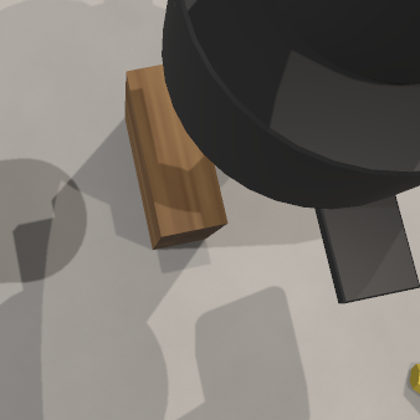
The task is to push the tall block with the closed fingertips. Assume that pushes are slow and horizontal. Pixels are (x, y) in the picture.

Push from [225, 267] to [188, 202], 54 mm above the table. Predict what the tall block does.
It slides along with almost no turn.
